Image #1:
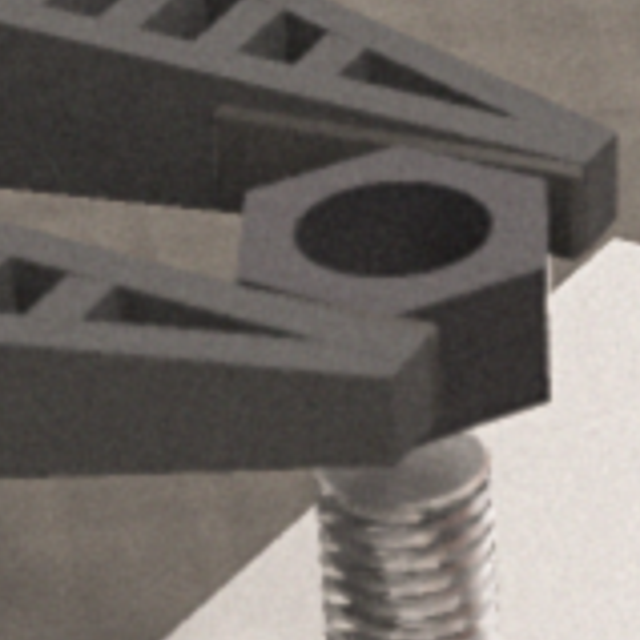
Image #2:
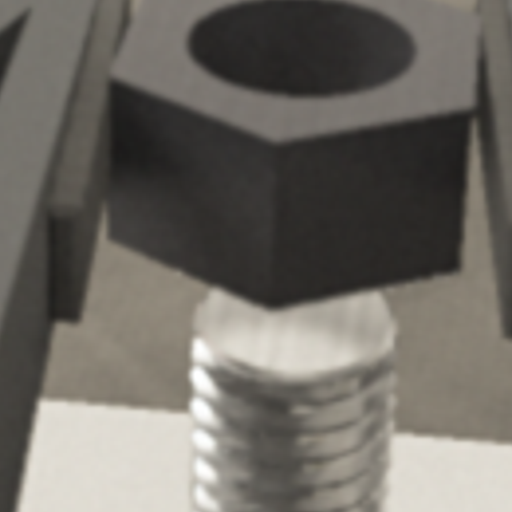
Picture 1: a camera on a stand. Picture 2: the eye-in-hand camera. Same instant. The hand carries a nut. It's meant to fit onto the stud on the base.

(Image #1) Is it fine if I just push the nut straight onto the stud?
Yes. It's lined up and straight, so slide it straight on.
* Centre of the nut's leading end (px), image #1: [400, 366]
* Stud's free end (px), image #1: [401, 459]
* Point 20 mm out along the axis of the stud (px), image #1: [387, 190]
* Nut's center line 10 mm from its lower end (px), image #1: [392, 231]
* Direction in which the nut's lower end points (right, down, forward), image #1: [0.13, 0.83, 0.55]
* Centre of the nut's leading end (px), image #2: [294, 208]
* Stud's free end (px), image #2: [296, 316]
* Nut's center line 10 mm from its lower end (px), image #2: [301, 47]
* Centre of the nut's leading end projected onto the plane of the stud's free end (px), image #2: [290, 315]
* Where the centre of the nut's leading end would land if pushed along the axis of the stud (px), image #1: [404, 457]
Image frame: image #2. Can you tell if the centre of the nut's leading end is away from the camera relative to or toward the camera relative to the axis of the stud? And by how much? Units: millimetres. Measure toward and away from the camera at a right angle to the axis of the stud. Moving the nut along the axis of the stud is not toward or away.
0 mm
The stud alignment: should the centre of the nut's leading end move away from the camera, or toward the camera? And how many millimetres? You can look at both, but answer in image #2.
0 mm
